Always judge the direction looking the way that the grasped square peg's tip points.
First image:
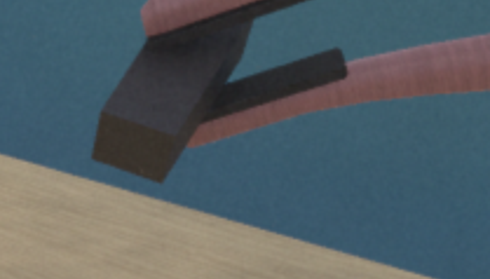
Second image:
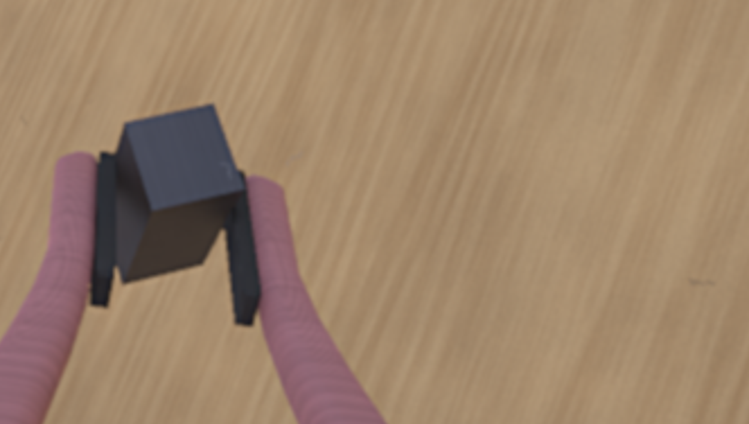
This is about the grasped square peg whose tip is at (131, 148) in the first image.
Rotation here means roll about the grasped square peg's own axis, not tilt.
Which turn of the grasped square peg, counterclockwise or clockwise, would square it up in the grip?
Clockwise
